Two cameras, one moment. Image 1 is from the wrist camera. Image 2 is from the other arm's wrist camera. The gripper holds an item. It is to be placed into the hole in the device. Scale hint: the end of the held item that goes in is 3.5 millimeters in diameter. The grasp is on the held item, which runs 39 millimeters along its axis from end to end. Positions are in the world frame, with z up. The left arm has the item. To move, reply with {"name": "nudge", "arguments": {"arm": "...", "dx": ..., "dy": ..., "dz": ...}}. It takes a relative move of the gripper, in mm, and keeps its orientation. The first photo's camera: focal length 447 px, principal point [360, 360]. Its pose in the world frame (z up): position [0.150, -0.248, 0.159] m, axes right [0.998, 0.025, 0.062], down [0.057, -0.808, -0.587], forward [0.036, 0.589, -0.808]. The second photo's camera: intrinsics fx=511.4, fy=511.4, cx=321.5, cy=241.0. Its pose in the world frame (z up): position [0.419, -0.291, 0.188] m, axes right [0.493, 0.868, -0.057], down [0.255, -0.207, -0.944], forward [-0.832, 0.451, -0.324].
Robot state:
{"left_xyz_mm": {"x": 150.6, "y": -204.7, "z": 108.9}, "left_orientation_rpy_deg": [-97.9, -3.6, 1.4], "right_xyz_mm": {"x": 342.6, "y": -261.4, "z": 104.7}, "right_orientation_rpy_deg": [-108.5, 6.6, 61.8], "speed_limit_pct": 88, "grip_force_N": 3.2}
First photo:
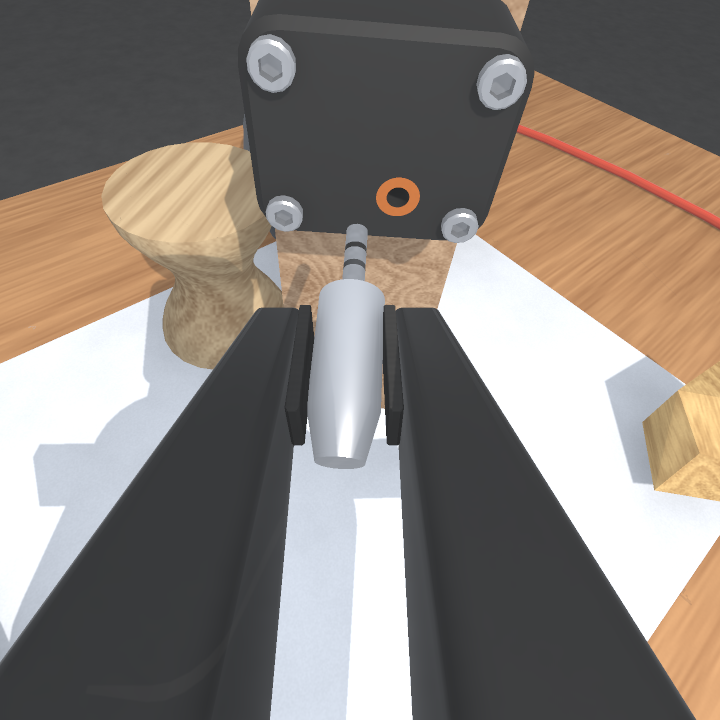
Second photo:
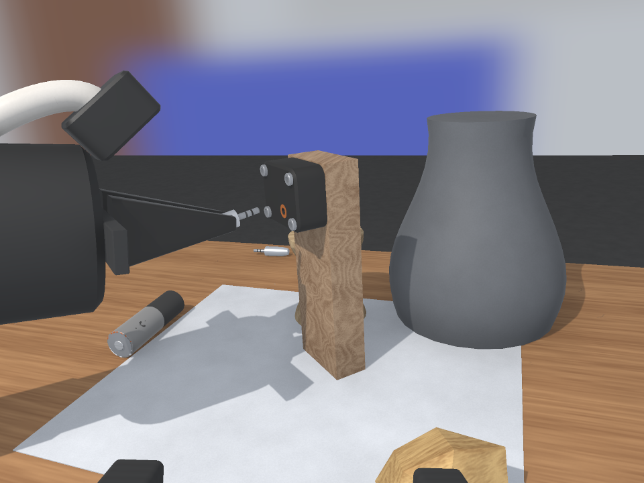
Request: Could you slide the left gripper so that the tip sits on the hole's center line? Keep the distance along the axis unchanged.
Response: {"name": "nudge", "arguments": {"arm": "left", "dx": 7.3, "dy": 0.0, "dz": -1.6}}
